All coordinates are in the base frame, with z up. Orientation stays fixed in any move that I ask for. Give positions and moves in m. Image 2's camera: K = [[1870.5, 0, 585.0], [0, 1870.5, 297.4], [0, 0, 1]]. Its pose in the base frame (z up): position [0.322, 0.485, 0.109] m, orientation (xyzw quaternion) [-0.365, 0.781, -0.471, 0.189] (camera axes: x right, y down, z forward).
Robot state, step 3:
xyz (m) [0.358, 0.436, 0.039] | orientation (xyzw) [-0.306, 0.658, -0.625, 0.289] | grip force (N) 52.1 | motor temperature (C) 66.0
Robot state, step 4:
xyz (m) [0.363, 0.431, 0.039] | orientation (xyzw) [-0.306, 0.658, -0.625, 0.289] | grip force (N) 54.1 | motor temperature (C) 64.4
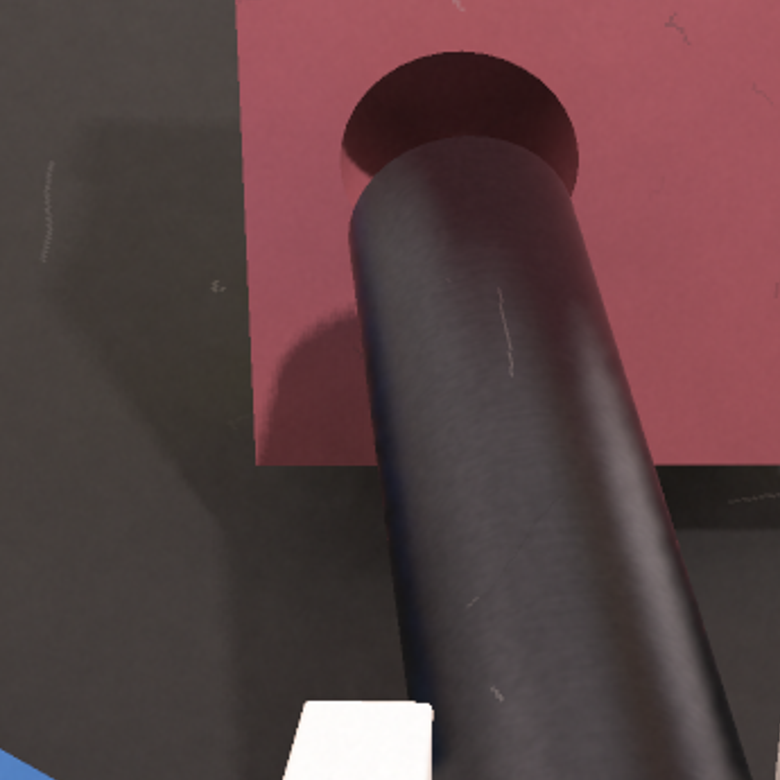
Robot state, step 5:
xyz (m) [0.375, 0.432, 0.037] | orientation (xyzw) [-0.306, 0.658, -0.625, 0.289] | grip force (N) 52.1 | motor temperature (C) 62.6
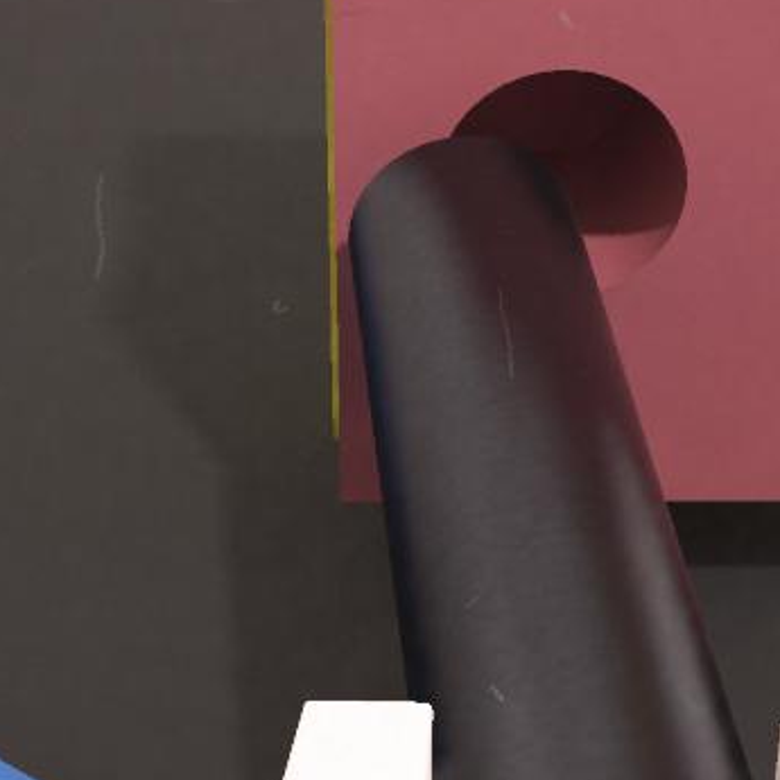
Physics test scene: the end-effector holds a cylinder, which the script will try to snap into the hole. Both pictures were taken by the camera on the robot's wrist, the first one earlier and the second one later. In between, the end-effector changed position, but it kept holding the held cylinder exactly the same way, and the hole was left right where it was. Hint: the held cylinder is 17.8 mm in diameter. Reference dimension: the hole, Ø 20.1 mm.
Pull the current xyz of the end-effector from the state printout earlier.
[0.375, 0.432, 0.037]
